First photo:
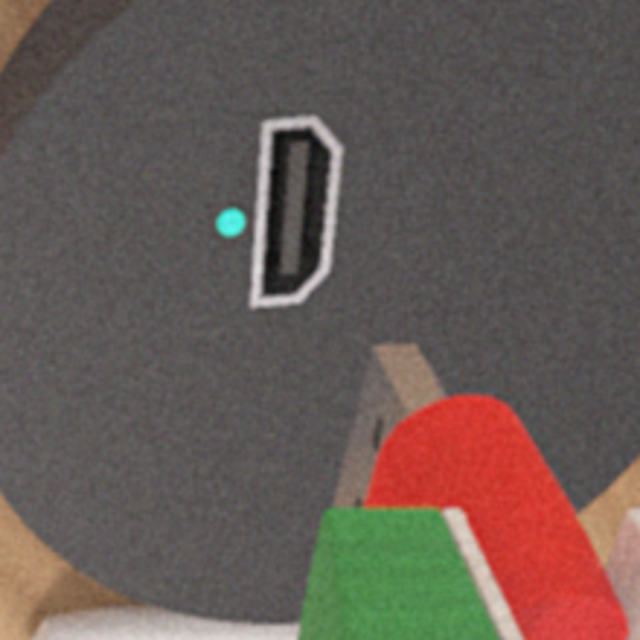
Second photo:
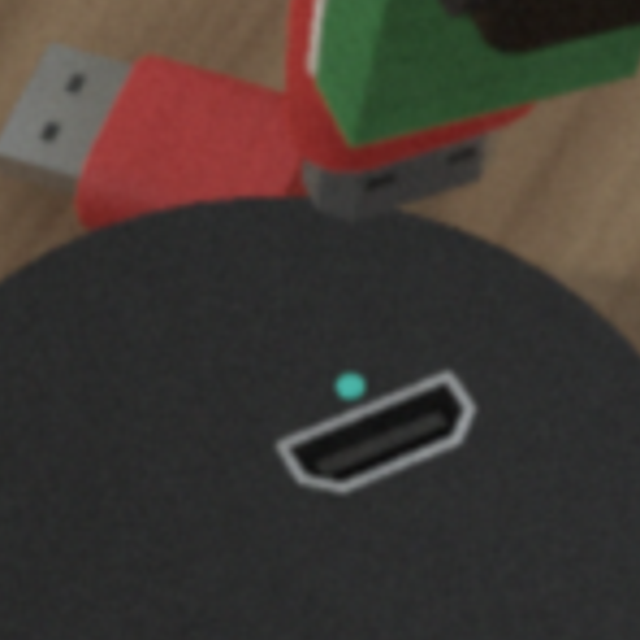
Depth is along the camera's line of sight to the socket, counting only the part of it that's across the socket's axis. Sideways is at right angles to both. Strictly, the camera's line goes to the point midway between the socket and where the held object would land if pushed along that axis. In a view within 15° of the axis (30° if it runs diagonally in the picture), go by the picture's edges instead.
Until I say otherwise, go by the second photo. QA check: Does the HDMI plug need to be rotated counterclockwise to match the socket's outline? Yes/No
Yes

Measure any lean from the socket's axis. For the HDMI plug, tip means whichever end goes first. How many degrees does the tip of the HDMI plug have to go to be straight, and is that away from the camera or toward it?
5°, toward the camera

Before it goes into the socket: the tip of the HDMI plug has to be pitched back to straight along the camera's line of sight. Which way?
Toward the lens
